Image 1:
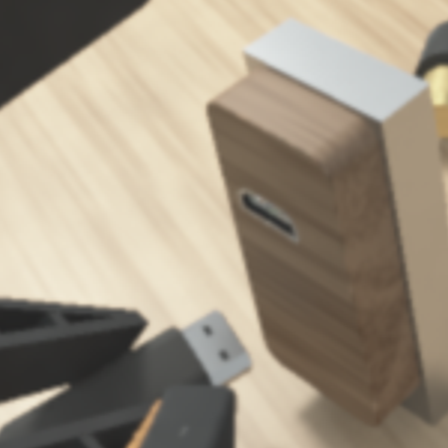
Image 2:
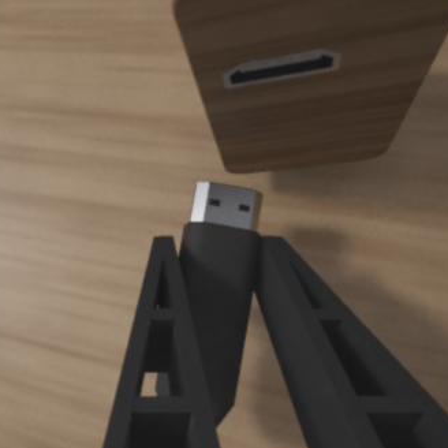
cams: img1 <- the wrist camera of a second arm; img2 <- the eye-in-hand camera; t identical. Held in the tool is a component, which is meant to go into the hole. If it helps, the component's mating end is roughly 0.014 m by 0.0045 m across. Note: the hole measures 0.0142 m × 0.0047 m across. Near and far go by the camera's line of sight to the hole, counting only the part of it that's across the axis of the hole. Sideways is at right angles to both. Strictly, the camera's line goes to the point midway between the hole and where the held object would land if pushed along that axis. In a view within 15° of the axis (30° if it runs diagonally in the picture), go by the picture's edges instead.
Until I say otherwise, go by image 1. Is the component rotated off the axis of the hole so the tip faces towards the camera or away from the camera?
Towards
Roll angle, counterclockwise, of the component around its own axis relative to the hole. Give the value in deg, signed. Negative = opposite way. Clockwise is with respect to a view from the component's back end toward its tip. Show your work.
Across its tip, its midline runs from (216, 309) to (253, 364)
Matched to the hole, that would run from (218, 316) to (252, 357)
So it's rolled about 20° clockwise
Answer: -20
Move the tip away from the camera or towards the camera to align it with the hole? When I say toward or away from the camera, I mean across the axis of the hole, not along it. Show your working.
Image 1: tip at (235, 336), hole at (266, 212)
Image 2: tip at (230, 187), hole at (279, 68)
Let g be the gap along the axis, d the offset away from image 1's camera, and s the offset downward in image 1
s ≈ 14.4 mm
In image 1 it looks 19.1 mm out along the axis: 0.91 g + 0.41 d - 0.01 s = 19.1
In image 2 it looks -11.0 mm across the axis (right is positive): -0.68 d + 0.73 s = -11.0
Solving: g = 6.9 mm, d = 31.6 mm
Answer: Towards
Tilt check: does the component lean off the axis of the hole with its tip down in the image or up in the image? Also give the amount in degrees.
Down, 9°
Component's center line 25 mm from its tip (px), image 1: (119, 406)
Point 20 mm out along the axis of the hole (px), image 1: (181, 278)
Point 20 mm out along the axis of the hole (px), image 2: (287, 201)
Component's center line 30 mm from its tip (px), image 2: (205, 328)
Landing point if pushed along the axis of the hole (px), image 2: (228, 156)
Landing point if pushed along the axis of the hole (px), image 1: (261, 314)
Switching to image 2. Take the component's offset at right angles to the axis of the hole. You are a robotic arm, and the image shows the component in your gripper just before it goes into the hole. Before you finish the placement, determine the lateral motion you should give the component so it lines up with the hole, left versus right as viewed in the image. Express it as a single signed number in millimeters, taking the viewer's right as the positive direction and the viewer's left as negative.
+9.1 mm
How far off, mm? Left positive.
9.1 mm
